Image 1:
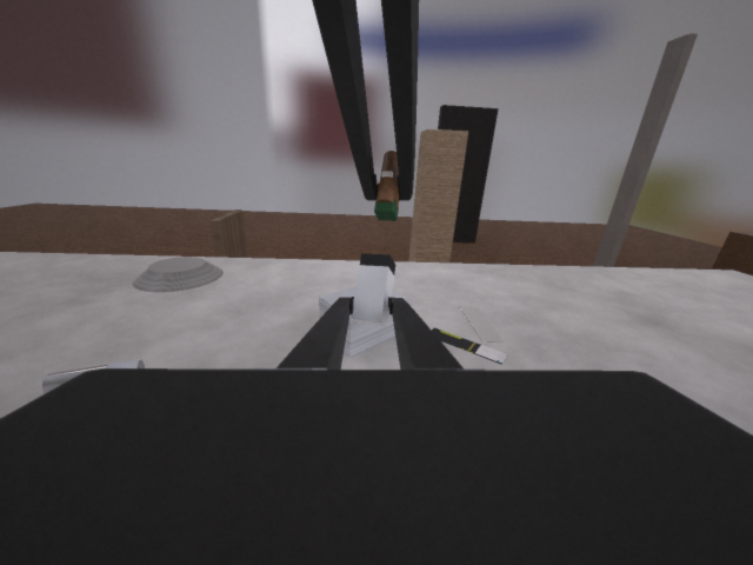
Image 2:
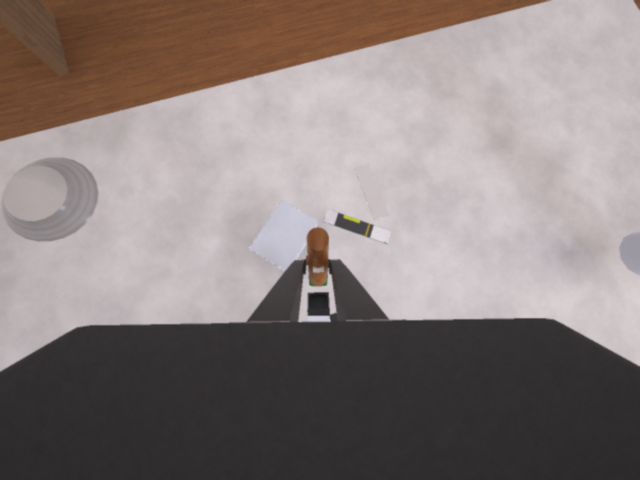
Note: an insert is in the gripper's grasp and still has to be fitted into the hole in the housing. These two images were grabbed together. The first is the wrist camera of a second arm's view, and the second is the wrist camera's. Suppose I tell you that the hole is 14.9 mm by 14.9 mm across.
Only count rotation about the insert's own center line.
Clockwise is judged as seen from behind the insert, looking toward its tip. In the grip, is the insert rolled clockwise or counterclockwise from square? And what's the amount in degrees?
0°
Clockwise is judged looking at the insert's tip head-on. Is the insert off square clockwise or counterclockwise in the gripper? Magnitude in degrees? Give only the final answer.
0°
